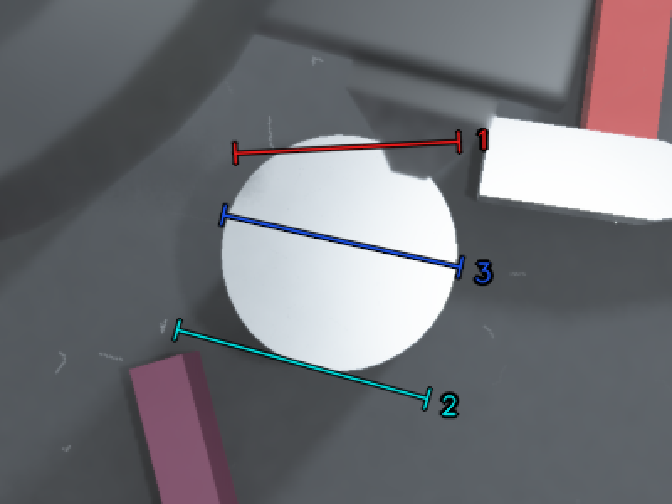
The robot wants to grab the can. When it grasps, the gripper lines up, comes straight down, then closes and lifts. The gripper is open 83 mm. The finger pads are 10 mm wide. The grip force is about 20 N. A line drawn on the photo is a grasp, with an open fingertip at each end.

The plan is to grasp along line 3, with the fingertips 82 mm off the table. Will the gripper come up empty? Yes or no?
No
